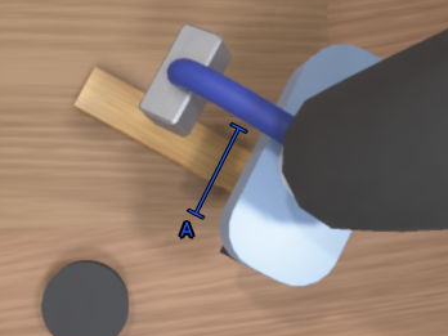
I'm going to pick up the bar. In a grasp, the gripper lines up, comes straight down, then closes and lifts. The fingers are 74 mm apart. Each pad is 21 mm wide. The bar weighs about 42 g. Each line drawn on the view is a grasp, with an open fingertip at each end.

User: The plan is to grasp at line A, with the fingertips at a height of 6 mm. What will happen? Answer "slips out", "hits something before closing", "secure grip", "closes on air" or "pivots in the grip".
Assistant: secure grip
